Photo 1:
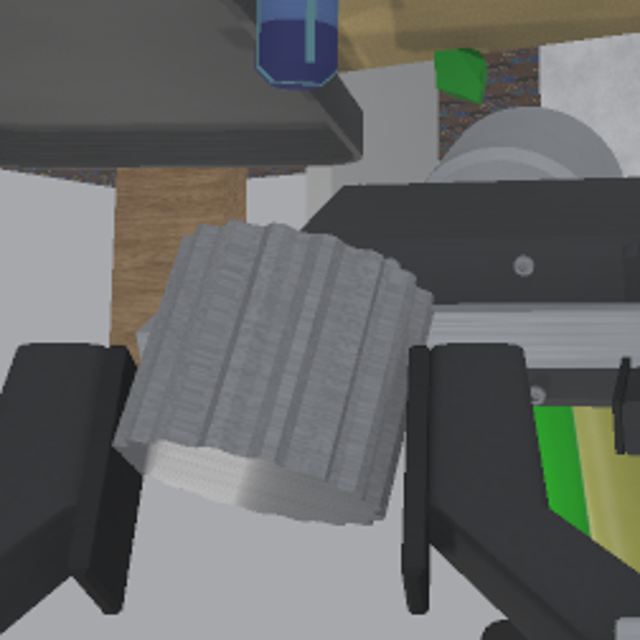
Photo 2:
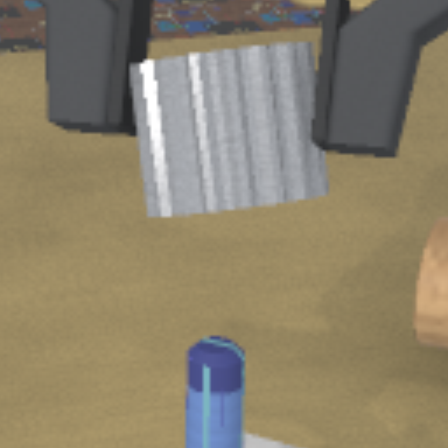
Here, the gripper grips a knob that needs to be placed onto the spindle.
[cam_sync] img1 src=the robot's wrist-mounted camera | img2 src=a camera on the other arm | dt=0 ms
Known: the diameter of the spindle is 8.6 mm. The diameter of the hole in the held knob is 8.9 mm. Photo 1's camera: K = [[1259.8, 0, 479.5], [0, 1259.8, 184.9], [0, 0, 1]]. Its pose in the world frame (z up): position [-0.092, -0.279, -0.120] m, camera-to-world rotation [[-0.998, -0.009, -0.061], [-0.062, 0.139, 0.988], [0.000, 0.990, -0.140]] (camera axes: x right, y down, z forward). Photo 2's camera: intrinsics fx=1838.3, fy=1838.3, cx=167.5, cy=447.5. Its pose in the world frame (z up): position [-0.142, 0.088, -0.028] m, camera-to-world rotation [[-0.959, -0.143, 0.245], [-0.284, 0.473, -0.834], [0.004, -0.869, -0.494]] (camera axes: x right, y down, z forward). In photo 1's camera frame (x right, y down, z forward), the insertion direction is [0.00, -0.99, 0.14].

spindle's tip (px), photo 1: [296, 84]
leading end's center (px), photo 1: [308, 279]
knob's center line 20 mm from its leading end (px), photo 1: [252, 472]
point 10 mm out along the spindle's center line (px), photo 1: [294, 177]
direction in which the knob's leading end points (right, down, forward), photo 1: [0.20, -0.88, 0.44]
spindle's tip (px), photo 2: [216, 344]
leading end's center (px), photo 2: [238, 205]
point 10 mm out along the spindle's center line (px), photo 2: [217, 282]
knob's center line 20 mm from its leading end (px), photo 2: [221, 64]
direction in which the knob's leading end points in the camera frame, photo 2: [0.13, 0.98, 0.16]
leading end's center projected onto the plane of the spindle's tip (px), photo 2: [235, 336]
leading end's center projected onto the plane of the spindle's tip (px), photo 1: [312, 77]
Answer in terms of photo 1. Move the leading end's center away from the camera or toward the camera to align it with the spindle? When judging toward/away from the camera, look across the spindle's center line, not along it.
away
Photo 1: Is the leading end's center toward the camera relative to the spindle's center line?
yes
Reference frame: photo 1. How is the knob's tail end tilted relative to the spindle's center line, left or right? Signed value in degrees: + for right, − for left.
-14
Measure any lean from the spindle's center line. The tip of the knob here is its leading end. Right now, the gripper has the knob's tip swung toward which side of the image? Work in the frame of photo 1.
Right
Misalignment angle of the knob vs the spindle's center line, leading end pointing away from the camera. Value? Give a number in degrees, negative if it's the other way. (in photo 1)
17
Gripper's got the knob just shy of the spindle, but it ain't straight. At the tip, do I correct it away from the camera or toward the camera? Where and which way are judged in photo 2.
Away
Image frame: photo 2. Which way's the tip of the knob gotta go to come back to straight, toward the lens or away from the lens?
Away
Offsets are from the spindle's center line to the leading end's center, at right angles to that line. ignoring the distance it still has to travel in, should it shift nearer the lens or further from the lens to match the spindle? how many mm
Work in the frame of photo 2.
nearer the lens, 2.9 mm
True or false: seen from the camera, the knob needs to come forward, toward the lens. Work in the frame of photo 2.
True
